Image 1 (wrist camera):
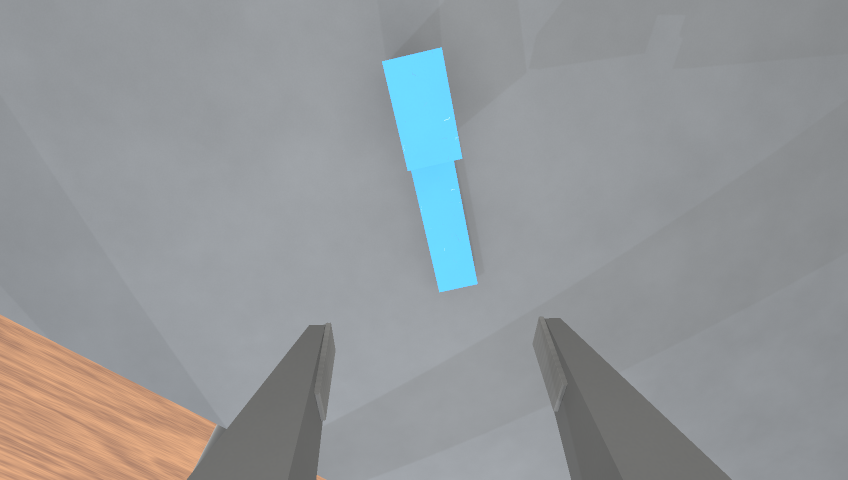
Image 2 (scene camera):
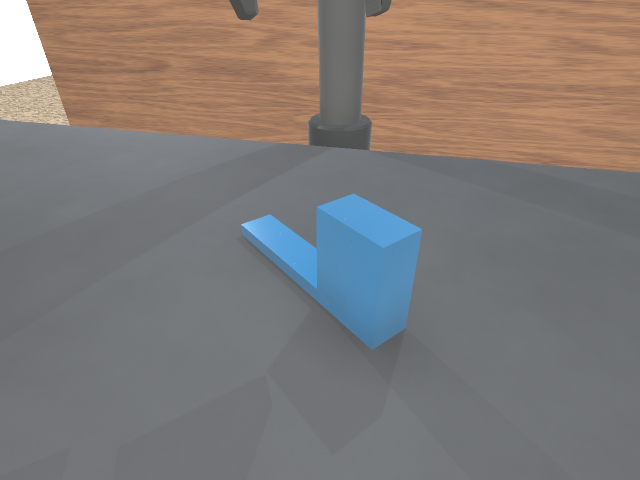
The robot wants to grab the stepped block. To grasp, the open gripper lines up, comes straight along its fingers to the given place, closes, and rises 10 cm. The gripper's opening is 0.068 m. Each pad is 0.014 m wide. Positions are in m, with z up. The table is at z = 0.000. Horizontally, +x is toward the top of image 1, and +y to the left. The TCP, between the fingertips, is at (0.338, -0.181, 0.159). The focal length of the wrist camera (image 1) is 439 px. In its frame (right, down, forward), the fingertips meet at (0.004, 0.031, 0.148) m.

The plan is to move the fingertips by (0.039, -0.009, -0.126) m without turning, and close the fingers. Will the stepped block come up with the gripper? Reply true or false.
true

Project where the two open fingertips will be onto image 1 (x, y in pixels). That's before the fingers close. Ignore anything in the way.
(375, 149) and (494, 148)
